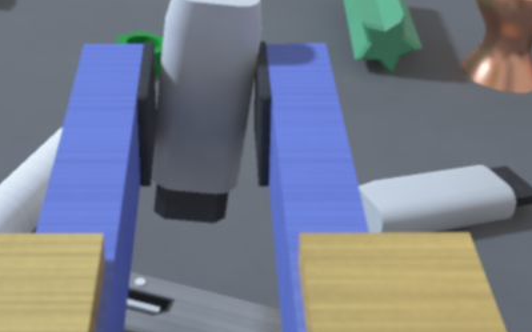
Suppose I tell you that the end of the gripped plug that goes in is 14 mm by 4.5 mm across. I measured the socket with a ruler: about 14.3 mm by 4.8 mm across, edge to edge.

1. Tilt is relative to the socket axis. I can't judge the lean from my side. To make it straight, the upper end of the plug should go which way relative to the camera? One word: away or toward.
away
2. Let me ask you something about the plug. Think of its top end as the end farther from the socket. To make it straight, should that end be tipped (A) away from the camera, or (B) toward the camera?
A
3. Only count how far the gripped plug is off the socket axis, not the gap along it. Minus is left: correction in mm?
-9 mm
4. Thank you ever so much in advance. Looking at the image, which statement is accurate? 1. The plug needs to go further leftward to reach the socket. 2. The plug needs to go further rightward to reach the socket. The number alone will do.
1
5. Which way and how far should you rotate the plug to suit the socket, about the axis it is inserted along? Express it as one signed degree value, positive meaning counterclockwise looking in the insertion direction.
-14.6°
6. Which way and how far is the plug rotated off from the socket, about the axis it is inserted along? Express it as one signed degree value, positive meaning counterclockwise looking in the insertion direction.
+14.6°
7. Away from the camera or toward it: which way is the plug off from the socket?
away
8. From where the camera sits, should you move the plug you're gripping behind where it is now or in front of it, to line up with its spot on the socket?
In front
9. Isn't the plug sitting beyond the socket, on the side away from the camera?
Yes
